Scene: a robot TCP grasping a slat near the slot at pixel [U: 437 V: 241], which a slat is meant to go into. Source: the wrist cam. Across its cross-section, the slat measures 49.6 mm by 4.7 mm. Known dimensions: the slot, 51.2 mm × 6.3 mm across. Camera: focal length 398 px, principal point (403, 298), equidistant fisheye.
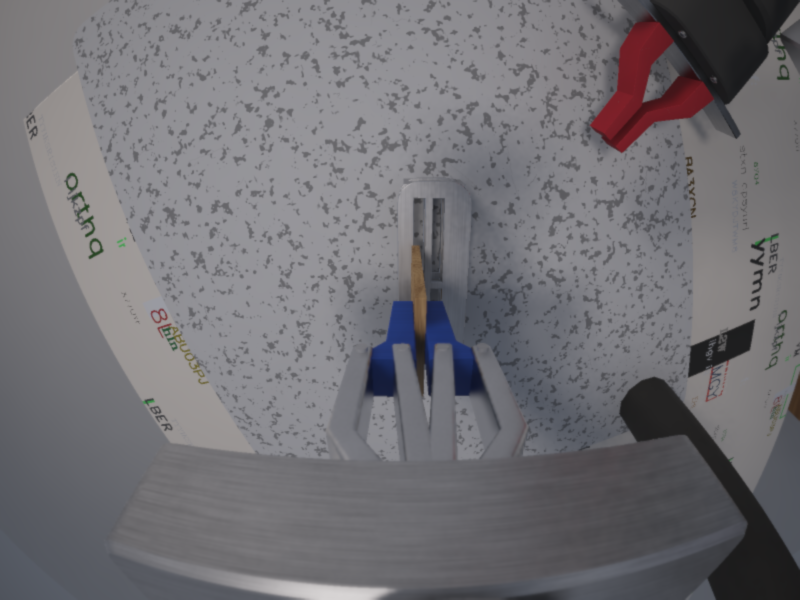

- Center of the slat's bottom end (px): (414, 284)
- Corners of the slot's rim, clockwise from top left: (433, 198), (444, 198), (441, 281), (431, 281)
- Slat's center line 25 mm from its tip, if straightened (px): (416, 300)
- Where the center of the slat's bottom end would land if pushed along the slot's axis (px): (414, 284)
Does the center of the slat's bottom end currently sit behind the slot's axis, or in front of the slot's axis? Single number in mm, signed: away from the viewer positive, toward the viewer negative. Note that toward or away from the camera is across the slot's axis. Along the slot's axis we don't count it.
24.2
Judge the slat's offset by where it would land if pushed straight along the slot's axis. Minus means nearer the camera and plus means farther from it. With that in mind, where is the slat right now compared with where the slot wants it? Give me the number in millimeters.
+24.2 mm
